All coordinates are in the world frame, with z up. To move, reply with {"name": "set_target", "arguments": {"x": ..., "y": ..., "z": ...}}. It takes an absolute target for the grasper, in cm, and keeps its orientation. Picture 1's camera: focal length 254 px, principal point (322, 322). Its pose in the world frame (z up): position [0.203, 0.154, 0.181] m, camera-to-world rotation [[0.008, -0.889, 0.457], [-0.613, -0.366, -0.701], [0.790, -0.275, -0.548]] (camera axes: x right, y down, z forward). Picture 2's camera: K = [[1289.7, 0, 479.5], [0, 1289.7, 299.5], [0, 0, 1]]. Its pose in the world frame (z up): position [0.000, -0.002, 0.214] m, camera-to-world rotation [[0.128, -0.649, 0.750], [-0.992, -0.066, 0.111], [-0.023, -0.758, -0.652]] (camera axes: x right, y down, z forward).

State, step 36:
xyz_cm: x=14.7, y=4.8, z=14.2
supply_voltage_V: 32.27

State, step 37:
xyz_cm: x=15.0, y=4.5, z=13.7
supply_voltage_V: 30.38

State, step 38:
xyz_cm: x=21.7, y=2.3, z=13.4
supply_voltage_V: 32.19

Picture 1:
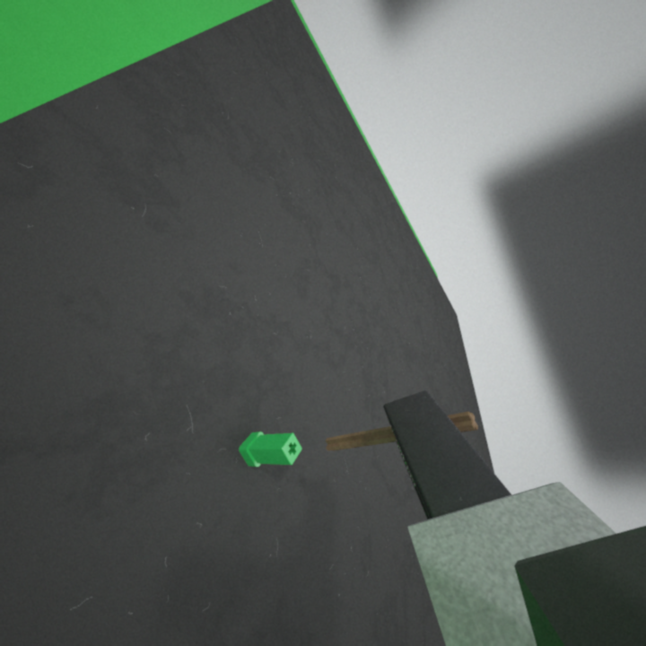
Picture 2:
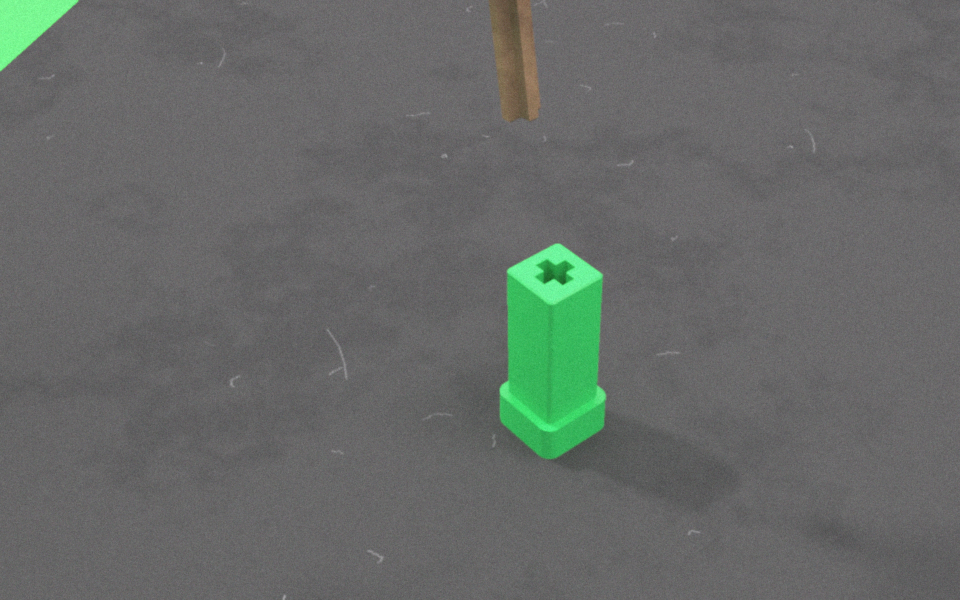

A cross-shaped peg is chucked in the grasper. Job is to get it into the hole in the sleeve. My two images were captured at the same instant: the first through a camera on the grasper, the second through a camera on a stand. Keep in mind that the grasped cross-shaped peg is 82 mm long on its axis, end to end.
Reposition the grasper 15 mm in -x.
{"name": "set_target", "arguments": {"x": 20.2, "y": 2.3, "z": 13.4}}
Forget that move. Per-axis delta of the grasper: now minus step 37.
x=6.7, y=-2.2, z=-0.3
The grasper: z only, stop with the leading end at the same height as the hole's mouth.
{"name": "set_target", "arguments": {"x": 21.7, "y": 2.3, "z": 9.7}}
